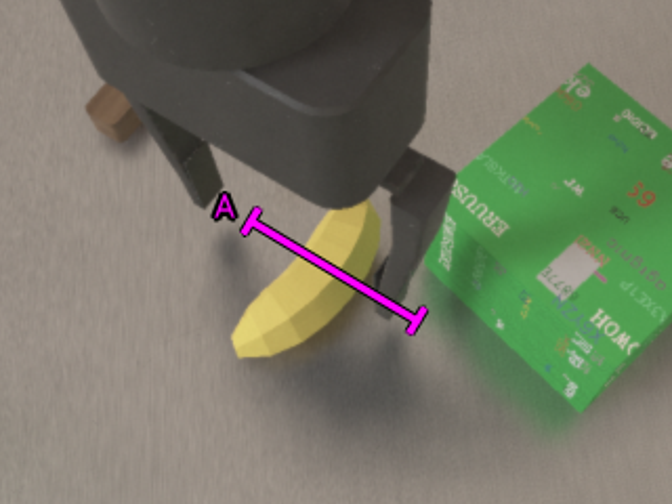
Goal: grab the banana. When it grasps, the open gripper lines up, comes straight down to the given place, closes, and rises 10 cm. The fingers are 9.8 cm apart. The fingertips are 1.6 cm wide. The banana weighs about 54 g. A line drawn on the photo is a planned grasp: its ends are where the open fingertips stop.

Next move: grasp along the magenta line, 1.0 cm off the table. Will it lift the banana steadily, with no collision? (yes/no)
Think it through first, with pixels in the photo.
Open fingertips: (251, 221) and (416, 320)
Way in: clear.
The fingers overlap it by 1.9 cm from their tips.
Width at the pads: 3.4 cm
Once gripped, the pads press on it head-on.
Weight: about 54 g
Center of mass: (317, 277), 1.1 cm horizontally from the middle of where it's gripped
The pads can hold that.
Answer: yes
